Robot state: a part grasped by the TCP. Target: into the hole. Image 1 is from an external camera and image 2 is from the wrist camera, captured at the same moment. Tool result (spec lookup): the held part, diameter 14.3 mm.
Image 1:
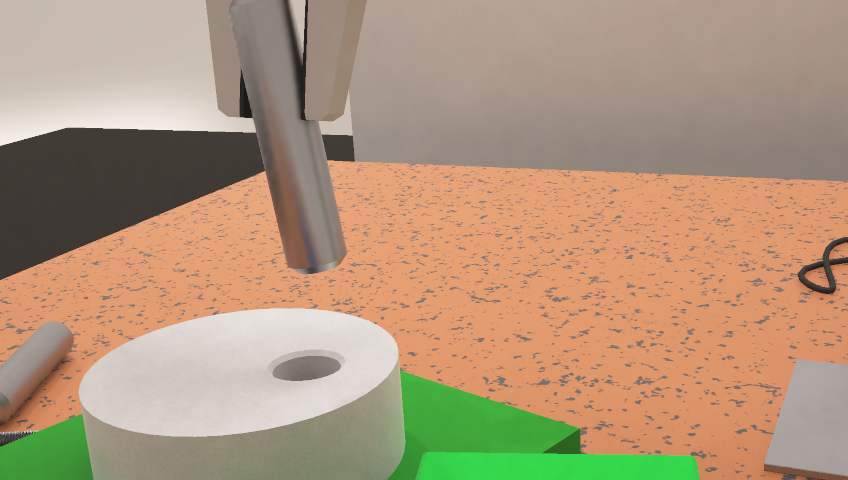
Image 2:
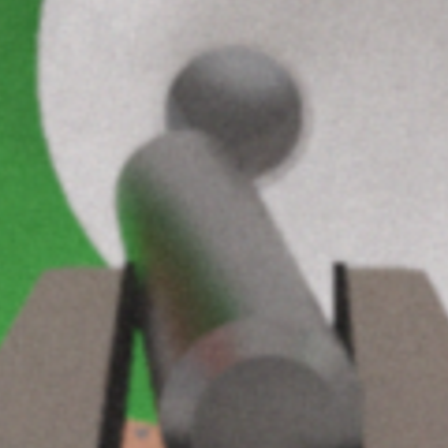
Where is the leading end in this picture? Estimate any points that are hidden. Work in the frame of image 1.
(319, 267)

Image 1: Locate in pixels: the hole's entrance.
(306, 364)

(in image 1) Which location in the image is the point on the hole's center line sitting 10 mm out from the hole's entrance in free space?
(302, 325)

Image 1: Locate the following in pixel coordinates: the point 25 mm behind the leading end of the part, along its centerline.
(295, 163)

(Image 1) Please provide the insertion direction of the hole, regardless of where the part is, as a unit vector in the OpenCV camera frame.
[0.06, 0.96, 0.29]

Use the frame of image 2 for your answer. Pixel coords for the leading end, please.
(181, 193)

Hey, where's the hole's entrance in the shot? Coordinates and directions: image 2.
(233, 117)

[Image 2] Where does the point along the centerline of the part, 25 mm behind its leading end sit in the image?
(206, 262)

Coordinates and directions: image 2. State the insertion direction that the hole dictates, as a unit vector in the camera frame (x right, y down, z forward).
[0.02, -0.15, 0.99]

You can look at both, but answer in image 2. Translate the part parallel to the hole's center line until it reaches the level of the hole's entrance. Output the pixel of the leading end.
(191, 136)

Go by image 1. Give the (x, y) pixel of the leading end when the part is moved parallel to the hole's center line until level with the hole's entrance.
(328, 364)

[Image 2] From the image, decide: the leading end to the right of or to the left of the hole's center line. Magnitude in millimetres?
5 mm left

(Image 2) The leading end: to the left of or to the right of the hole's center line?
Left

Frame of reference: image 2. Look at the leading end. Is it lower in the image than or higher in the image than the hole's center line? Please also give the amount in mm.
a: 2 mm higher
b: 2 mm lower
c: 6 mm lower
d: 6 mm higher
b

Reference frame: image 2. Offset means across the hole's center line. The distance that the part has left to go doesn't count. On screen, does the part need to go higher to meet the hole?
Yes

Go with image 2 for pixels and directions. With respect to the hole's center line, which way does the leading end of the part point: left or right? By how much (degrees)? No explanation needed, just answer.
8 degrees left

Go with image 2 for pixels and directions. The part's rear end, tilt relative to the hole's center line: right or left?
Right

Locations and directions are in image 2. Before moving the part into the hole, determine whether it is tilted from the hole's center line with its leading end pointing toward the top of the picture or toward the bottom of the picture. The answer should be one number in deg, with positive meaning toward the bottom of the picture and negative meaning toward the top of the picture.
1
